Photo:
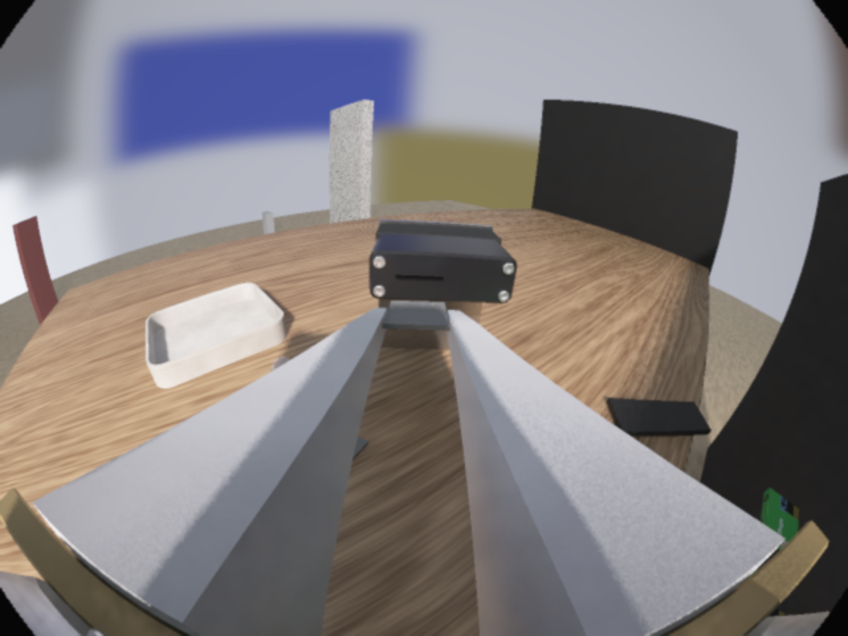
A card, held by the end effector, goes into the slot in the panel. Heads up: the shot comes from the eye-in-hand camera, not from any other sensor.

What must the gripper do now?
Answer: Swing the card's back end 11° away from the camera, pivoting on its leading end. Move the card 1 mm right and 4 mm towards the camera. Then slide it straight in.
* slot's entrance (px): [419, 278]
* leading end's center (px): [417, 303]
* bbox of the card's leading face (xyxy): [391, 300, 444, 306]
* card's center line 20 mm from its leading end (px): [416, 316]
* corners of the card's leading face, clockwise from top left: [391, 300], [444, 302], [444, 306], [391, 304]
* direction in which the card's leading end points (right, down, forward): [0.00, -0.31, 0.95]
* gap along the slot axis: 20 mm
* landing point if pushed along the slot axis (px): [417, 286]
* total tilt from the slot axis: 11°
